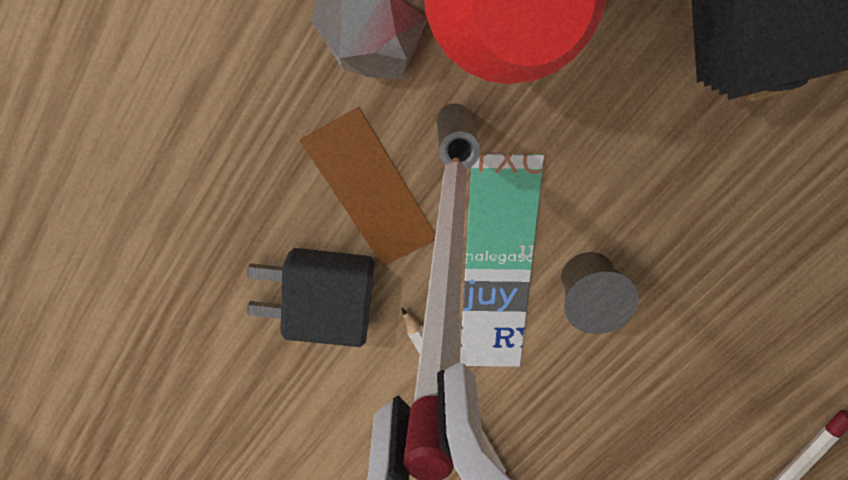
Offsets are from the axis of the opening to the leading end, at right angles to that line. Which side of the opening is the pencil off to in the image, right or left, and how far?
Left, 1.6 mm
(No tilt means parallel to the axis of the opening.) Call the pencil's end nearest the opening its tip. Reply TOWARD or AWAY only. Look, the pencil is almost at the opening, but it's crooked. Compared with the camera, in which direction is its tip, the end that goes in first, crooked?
TOWARD
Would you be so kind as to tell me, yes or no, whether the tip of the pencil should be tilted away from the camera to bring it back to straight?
Yes
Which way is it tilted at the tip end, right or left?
right
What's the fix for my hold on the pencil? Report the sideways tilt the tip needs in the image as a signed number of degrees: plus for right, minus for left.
-5°
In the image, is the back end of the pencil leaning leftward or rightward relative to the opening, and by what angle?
Leftward, 5°
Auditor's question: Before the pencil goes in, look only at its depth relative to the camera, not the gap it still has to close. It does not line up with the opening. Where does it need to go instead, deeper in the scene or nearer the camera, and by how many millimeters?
Nearer the camera, 0.9 mm
